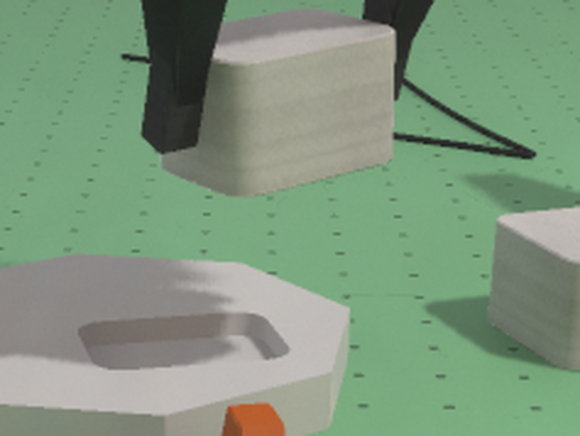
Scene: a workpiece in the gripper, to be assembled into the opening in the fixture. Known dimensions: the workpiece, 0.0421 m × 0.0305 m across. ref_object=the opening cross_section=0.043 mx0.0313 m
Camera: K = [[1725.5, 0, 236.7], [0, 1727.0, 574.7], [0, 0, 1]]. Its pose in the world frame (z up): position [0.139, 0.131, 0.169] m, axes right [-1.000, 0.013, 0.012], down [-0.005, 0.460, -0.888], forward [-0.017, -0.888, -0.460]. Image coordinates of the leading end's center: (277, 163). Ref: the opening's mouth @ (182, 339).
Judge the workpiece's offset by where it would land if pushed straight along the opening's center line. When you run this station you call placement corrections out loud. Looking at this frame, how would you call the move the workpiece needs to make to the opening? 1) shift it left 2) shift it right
1
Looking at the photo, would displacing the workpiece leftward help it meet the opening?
Yes
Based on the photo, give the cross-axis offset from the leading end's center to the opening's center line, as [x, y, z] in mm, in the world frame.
[19.5, -6.9, 0.0]
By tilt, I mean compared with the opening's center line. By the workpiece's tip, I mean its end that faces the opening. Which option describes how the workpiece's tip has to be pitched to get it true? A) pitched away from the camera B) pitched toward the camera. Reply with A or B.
B
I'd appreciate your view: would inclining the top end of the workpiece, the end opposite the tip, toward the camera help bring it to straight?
No
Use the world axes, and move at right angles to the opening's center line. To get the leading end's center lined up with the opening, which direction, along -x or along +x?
+x
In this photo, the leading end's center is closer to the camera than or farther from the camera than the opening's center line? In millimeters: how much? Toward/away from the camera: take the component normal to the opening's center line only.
6.6 mm closer
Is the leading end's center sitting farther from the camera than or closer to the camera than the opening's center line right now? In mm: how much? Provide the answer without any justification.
6.6 mm closer
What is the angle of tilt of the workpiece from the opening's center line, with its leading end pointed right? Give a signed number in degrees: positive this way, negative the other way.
2
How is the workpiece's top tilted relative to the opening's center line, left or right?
left
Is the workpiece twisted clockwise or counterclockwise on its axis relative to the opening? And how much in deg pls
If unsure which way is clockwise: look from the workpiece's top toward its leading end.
22° counterclockwise
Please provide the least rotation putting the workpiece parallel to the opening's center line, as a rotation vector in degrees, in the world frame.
[2, -2, 0]
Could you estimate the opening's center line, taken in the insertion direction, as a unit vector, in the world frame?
[0.00, 0.00, -1.00]
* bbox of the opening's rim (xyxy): [73, 310, 297, 372]
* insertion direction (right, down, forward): [-0.01, 0.89, 0.46]
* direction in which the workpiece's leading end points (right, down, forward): [0.03, 0.87, 0.50]
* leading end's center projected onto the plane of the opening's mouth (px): (273, 351)
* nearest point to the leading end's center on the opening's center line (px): (181, 154)
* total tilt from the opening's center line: 3°
